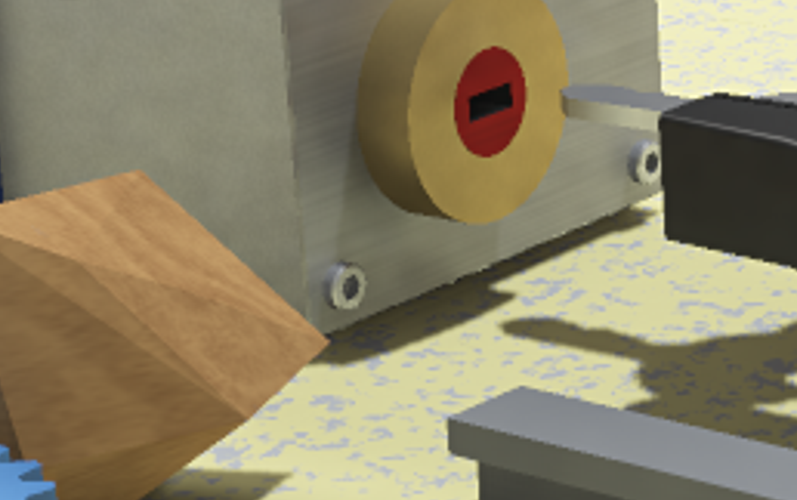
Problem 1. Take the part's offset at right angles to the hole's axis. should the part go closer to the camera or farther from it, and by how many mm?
closer to the camera, 6.0 mm
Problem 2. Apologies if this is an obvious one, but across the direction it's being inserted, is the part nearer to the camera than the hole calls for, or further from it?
further
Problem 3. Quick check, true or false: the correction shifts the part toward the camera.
True
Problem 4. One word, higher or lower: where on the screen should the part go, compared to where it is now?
lower
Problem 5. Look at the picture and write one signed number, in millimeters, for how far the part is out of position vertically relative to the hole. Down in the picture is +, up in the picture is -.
-1.9 mm
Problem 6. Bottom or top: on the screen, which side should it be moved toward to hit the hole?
bottom
